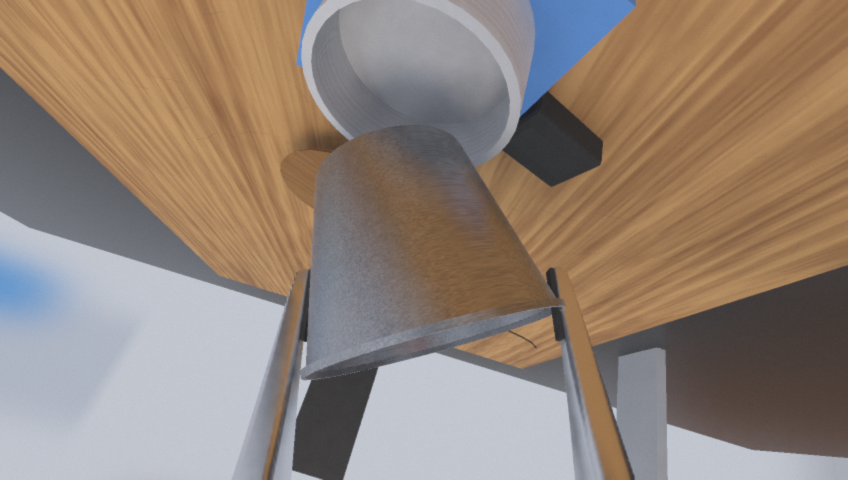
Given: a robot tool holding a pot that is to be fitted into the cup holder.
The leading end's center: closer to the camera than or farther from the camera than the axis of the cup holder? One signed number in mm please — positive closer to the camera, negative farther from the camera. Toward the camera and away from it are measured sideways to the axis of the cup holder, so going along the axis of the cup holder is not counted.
-20
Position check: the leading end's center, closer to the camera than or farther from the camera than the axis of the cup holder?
Farther
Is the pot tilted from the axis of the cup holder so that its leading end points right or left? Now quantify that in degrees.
Left, 31°
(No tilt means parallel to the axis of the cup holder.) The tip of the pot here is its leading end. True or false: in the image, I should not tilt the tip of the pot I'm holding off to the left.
True
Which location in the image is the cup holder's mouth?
(408, 101)
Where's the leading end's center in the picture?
(391, 173)
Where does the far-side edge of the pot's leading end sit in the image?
(378, 208)
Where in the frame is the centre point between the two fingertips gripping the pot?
(430, 270)
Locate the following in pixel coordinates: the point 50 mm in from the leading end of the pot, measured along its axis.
(426, 307)
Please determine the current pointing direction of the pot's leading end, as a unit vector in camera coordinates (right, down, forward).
[-0.25, -0.91, 0.33]
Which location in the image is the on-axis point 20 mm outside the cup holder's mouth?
(389, 146)
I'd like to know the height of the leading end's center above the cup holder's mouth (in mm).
16 mm
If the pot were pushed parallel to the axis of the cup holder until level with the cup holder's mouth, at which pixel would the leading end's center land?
(403, 141)
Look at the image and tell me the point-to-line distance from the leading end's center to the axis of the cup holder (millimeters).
20 mm
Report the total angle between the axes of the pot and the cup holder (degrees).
31°
